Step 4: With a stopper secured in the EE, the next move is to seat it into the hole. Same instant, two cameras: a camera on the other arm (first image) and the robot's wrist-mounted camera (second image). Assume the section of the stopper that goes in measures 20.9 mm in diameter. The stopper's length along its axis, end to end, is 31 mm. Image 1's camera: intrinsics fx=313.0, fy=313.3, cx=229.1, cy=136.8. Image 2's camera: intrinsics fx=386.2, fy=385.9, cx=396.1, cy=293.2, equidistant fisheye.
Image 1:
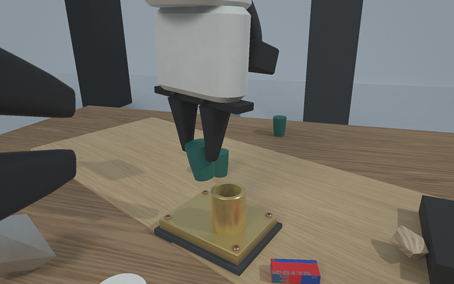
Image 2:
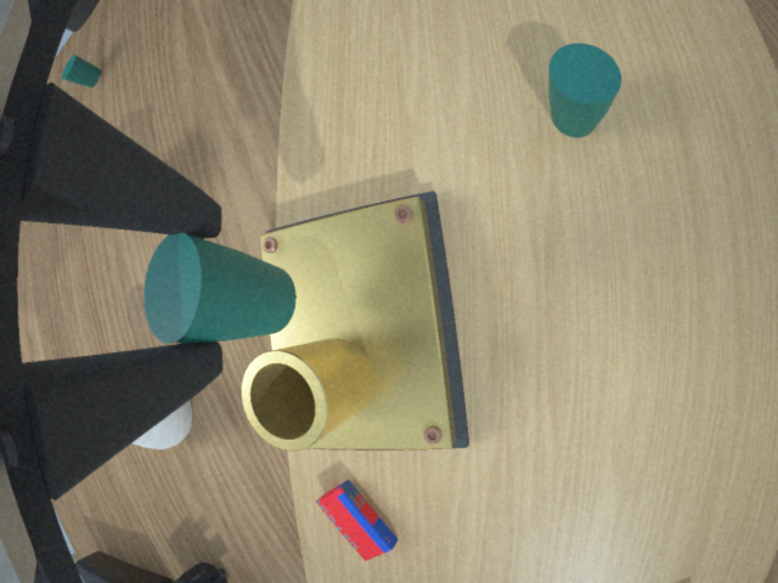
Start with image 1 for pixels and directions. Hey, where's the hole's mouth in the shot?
(228, 190)
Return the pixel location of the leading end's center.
(204, 176)
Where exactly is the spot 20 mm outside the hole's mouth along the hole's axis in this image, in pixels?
(227, 167)
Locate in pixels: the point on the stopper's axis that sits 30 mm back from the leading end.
(197, 144)
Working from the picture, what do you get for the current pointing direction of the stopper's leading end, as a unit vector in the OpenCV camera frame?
[0.15, 0.92, 0.36]
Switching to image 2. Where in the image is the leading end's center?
(270, 300)
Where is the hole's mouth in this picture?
(280, 402)
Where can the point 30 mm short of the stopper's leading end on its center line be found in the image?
(171, 287)
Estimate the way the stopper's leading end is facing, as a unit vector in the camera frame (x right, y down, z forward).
[0.41, 0.10, 0.91]
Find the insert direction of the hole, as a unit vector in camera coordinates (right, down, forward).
[0.30, 0.01, 0.95]
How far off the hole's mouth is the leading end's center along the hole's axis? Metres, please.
0.0033 m
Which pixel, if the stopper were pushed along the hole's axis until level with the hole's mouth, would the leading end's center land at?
(277, 300)
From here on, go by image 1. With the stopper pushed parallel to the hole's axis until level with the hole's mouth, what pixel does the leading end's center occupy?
(204, 179)
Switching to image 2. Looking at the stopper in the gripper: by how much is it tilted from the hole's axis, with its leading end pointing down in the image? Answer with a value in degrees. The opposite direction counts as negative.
+6
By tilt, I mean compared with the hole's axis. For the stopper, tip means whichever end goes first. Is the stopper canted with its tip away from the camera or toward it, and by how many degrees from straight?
Tip toward the camera, 5°
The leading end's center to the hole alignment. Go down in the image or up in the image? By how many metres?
down, 0.0266 m
